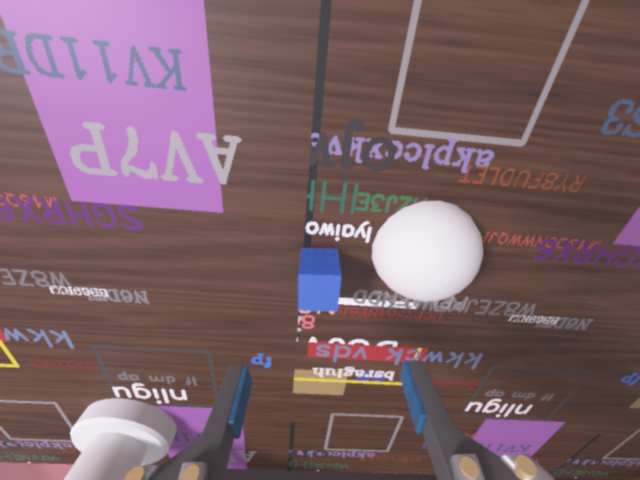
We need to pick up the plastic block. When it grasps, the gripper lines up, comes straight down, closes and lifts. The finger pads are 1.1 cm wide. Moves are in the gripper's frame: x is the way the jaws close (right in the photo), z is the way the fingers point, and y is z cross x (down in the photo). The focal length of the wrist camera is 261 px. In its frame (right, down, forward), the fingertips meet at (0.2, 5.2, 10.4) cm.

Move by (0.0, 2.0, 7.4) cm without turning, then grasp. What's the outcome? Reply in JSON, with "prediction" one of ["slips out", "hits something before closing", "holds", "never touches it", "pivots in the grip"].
{"prediction": "holds"}

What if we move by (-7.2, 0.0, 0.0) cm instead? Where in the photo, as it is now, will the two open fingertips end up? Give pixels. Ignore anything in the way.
(70, 379) and (220, 375)

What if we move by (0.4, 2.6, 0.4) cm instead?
(269, 401) and (400, 397)
